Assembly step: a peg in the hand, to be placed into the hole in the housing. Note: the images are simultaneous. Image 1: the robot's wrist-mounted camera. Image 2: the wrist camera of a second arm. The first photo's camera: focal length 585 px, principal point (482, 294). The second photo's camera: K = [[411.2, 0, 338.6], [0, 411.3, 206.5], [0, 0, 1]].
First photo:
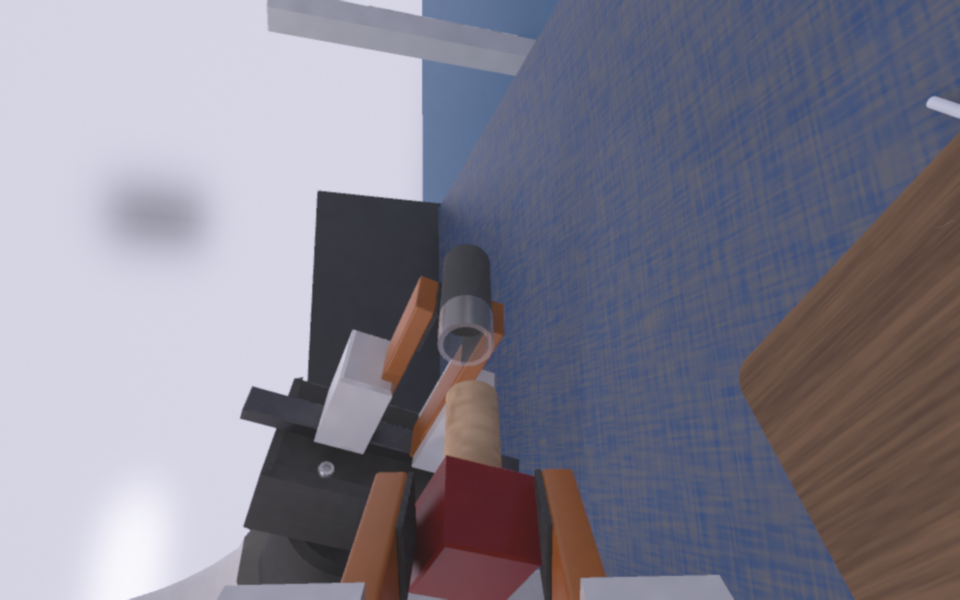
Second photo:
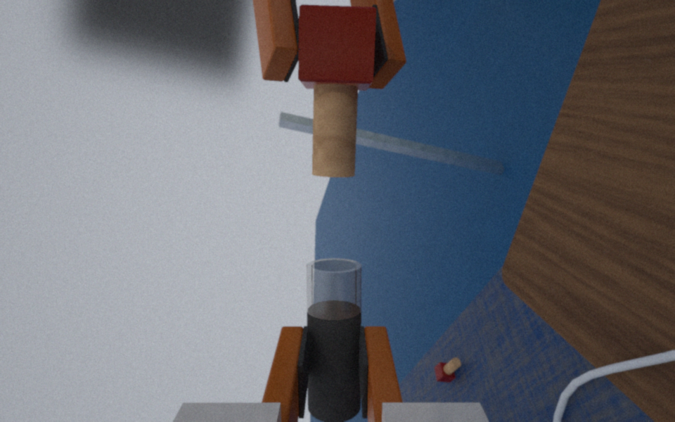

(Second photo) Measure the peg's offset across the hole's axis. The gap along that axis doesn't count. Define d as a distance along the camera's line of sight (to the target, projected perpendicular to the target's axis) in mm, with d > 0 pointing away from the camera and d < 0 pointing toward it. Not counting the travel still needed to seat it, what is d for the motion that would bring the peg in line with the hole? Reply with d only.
-4.1
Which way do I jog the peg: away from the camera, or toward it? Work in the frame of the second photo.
toward
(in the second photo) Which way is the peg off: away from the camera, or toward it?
away
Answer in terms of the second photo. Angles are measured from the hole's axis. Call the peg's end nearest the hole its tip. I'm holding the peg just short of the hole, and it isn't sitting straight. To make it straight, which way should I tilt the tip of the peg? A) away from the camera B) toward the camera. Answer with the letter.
B
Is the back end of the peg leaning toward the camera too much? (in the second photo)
Yes
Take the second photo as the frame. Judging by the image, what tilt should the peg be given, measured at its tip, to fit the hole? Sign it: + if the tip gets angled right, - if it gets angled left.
2°
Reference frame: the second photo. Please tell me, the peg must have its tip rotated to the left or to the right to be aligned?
To the right.
